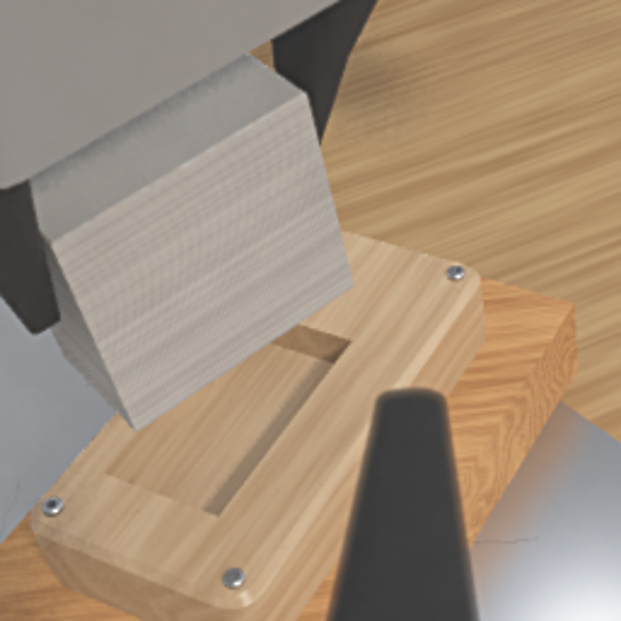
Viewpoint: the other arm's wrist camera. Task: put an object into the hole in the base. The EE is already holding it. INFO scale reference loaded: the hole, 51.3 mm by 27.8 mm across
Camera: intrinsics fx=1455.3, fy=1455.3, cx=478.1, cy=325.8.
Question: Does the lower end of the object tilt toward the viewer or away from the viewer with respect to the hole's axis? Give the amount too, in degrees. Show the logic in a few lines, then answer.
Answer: If it were straight, the object would be seen about 48° from end-on
It's seen about 46° from end-on
Its top leans 48 - 46 = 2° toward the viewer, so its lower end points away from the viewer
Answer: 2° away
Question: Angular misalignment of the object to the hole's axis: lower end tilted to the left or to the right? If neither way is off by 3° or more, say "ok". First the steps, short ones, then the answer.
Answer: Lower end at (210, 322)
30 mm back along its center line: (169, 208)
If it were straight, that would be at (174, 202)
The difference has a component of 7.0 px to the left
At about 5.69 px/mm, that's 7.0 / 5.69 = 1.2 mm
Its top leans asin(1.2 / 30) = 2° that way, so its lower end points to the right
Answer: ok
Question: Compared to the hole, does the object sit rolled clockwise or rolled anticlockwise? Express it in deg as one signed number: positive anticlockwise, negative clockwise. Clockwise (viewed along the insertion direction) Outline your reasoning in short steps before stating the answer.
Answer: Across its lower end, its midline runs from (101, 393) to (312, 255)
Matched to the hole, that would run from (136, 415) to (277, 238)
So it's rolled about 23° clockwise
Answer: -23
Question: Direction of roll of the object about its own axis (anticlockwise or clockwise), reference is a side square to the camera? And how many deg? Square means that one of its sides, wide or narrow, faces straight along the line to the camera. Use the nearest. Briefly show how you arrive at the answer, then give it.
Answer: Across its lower end, its midline runs from (101, 393) to (312, 255)
Square to the camera, that would run from (85, 365) to (331, 279)
So it's rolled about 20° anticlockwise
Answer: 20° anticlockwise
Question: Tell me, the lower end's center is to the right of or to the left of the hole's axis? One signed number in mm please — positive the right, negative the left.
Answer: 0.5
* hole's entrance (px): (232, 404)
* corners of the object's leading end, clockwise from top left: (67, 357), (275, 225), (351, 287), (137, 431)
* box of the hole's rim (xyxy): [103, 307, 352, 516]
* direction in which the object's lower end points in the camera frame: [0.11, 0.68, 0.73]
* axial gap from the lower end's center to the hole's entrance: 25.5 mm
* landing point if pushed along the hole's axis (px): (236, 410)
